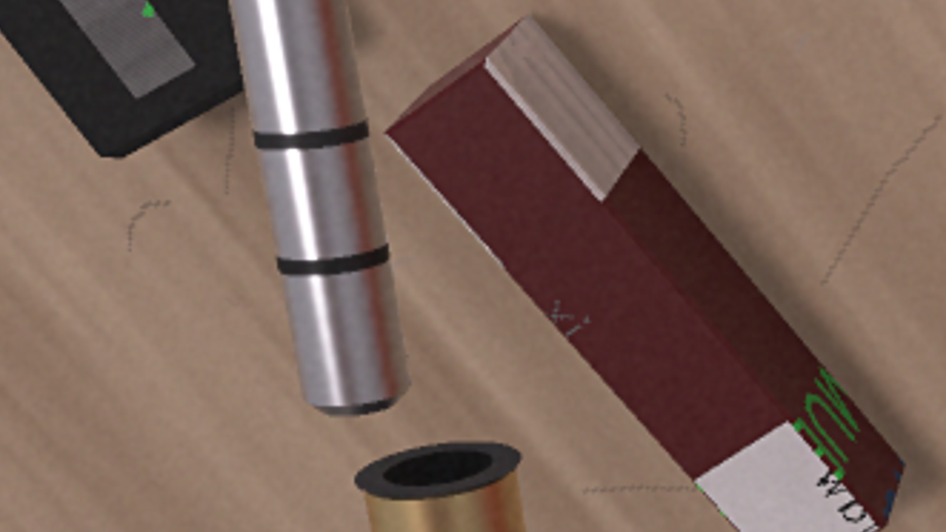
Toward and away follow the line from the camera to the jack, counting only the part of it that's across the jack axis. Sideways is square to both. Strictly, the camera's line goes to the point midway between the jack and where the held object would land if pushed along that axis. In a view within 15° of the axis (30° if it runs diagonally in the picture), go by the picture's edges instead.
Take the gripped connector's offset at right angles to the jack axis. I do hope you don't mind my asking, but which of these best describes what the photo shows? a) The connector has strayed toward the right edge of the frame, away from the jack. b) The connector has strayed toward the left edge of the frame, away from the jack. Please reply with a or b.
b
